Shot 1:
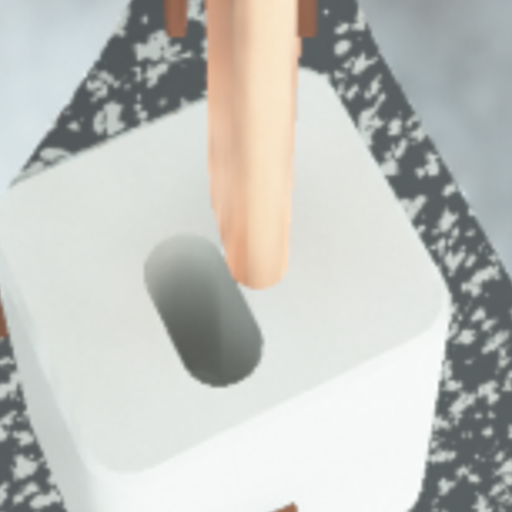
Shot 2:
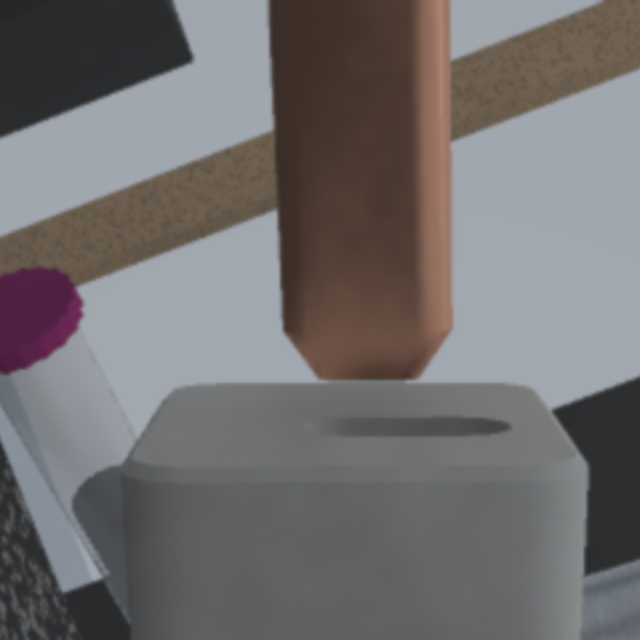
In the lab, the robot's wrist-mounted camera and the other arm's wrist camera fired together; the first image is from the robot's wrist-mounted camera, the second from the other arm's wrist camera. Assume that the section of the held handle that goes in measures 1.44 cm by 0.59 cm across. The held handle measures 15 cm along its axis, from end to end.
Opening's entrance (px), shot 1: (202, 308)
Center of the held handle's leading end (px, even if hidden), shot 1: (247, 242)
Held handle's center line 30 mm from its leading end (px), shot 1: (250, 81)
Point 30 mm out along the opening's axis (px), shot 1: (194, 164)
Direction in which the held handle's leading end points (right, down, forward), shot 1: [-0.03, 0.67, 0.74]
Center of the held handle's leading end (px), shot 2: (368, 378)
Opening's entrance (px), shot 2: (408, 426)
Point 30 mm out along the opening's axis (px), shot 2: (409, 16)
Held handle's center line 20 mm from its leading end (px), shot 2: (361, 121)
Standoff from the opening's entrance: 3 mm
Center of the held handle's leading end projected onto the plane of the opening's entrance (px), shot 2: (368, 412)
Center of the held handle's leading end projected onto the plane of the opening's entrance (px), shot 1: (247, 255)
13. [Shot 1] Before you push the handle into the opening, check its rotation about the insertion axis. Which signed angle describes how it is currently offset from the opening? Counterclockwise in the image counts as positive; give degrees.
-12°
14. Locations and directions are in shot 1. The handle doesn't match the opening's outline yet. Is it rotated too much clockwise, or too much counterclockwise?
It's rotated too much clockwise.
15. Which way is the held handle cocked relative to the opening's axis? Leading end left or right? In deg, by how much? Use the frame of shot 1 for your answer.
Left, 1°
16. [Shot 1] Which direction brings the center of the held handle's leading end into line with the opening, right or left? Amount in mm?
Left, 5 mm
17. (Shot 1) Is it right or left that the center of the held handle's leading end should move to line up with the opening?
Left
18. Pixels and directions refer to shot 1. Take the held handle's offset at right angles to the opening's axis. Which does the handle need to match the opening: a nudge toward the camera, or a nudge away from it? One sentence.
It needs a nudge toward the camera.
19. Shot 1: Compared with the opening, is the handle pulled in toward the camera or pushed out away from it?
Pushed out
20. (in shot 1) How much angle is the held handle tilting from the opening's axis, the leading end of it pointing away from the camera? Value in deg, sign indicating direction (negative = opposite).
-2
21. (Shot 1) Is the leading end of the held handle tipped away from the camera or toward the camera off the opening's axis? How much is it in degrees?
Toward, 2°
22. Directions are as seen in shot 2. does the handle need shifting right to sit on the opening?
yes
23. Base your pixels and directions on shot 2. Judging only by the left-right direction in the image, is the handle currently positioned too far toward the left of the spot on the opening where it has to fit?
Yes
